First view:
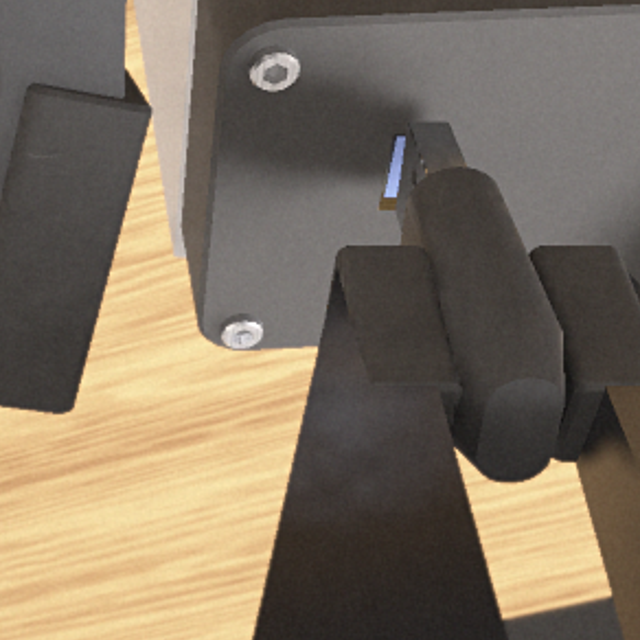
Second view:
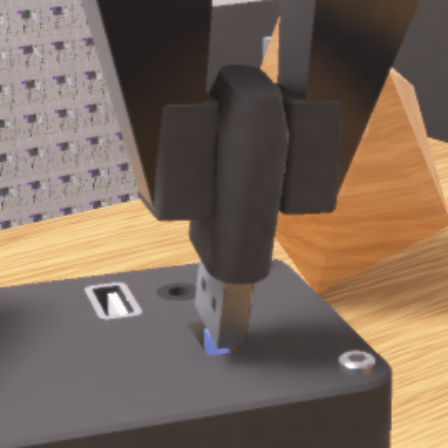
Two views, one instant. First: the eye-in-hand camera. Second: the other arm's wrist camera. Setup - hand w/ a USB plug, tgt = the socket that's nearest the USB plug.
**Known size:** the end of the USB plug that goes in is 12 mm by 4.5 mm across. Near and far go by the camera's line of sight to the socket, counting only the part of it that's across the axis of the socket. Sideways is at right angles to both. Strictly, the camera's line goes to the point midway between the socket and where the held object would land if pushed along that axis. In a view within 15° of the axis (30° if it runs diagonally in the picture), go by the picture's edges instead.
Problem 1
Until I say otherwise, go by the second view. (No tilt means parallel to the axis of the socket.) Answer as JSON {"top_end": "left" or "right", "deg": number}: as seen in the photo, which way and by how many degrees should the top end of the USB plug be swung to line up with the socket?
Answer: {"top_end": "left", "deg": 6.6}
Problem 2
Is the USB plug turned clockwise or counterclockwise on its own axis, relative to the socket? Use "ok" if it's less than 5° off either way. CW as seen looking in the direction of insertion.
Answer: ok
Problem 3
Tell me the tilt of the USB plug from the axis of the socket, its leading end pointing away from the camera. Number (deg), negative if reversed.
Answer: 8.7
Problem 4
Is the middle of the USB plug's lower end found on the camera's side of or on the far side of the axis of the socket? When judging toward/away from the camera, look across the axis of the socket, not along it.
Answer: camera's side
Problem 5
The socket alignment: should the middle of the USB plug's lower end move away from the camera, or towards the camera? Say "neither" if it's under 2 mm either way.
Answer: away
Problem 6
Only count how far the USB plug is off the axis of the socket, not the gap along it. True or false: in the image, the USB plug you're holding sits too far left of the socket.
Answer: False
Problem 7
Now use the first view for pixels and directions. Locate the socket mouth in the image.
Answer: [406, 172]
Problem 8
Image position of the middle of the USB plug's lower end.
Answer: [421, 167]
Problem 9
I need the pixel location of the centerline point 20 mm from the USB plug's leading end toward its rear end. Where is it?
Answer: [465, 286]
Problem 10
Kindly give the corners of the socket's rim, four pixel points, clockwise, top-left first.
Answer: [393, 133], [436, 131], [418, 209], [377, 210]
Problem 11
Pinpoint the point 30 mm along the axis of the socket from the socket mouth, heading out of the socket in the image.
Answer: [483, 394]
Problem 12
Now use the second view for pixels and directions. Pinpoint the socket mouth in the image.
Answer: [211, 336]
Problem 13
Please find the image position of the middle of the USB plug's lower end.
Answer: [219, 326]
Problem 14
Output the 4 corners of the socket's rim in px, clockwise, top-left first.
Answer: [185, 323], [214, 319], [238, 351], [208, 355]
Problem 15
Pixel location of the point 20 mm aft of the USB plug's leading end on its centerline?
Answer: [234, 205]
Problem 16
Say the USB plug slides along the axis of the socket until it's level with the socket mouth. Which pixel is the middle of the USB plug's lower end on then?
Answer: [219, 348]
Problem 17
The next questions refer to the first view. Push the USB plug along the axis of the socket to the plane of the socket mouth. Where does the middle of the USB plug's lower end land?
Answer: [412, 143]
